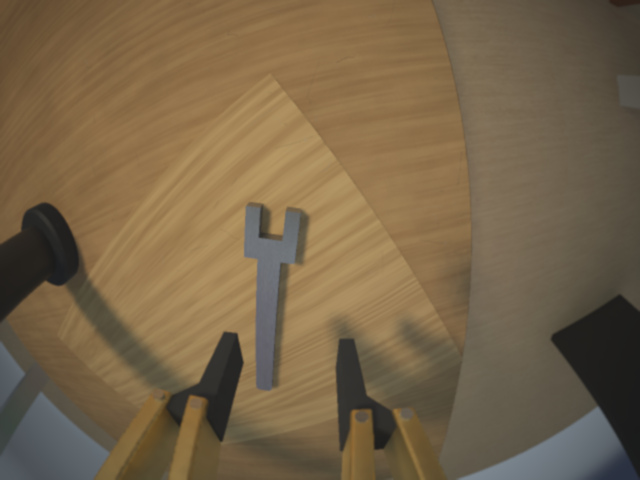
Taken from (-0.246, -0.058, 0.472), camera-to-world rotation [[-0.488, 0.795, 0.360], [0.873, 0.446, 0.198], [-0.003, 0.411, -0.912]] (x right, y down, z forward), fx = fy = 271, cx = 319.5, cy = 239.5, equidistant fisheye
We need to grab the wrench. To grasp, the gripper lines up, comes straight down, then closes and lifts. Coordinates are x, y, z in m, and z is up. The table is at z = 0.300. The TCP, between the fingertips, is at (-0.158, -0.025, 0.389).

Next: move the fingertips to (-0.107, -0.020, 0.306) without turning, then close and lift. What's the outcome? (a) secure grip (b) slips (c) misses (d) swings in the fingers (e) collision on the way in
a

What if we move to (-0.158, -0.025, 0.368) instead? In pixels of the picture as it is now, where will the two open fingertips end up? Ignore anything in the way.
(250, 319) and (335, 324)

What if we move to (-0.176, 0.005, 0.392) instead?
(316, 356) and (413, 354)

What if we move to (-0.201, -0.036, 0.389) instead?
(251, 268) and (372, 272)

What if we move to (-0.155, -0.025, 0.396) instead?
(235, 363) and (334, 369)
